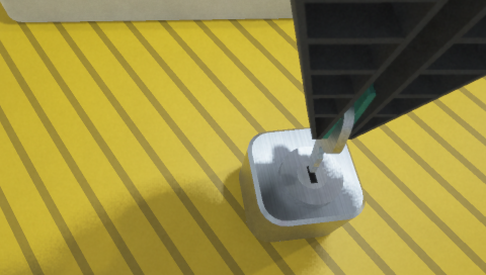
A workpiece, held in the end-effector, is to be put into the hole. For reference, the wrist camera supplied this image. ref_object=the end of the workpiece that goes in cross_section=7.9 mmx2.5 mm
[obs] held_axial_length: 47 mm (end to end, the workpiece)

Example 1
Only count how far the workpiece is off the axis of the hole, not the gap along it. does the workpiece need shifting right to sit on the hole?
yes

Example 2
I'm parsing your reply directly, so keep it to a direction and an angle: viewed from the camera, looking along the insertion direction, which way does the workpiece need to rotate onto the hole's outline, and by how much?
counterclockwise 6.5°

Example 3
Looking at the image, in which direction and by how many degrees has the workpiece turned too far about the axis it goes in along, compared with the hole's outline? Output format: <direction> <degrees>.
clockwise 6.5

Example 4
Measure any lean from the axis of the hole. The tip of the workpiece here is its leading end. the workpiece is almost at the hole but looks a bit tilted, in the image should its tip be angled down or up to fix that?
its tip should be angled up.

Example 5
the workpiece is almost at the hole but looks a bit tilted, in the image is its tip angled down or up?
its tip is angled down.

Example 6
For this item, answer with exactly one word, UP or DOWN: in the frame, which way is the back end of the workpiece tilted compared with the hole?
UP
